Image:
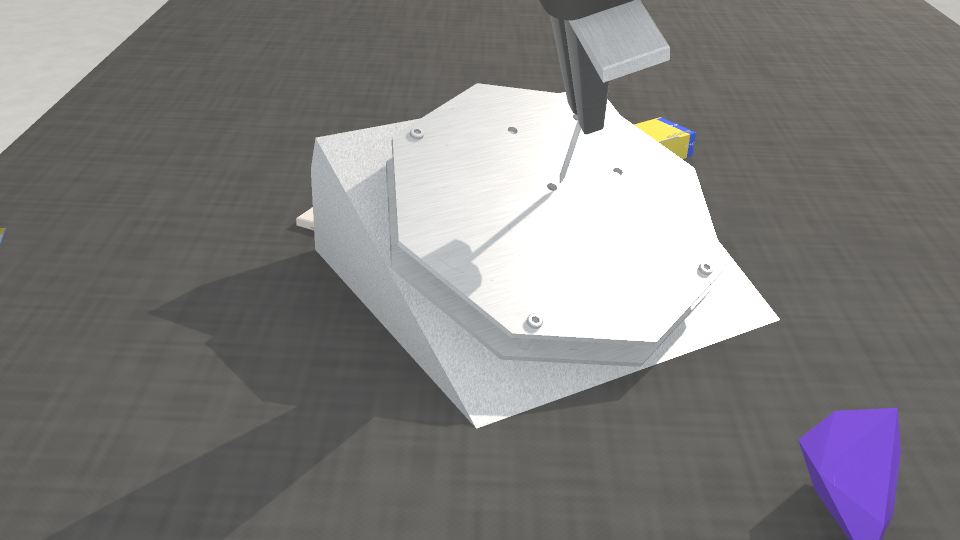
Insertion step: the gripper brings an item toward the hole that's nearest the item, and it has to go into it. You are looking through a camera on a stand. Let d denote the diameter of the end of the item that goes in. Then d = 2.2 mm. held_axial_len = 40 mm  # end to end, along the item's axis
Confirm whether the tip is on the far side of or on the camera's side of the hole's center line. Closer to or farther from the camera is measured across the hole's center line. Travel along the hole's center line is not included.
Far side
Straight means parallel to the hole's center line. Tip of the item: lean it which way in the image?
Left
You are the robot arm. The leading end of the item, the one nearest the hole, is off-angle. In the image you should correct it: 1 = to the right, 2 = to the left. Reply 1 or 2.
2
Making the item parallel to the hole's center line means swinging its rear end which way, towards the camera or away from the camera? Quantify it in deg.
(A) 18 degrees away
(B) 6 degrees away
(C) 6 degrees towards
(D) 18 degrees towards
C
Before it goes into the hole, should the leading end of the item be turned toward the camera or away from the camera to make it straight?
away
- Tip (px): (559, 183)
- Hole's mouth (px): (552, 186)
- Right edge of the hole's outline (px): (557, 189)
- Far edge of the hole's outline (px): (553, 183)
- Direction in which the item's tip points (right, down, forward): [-0.20, 0.71, 0.68]
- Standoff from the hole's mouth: 1.9 mm
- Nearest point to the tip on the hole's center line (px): (553, 183)
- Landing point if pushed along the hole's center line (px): (558, 186)
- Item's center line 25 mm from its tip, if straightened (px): (579, 136)
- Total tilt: 7 degrees
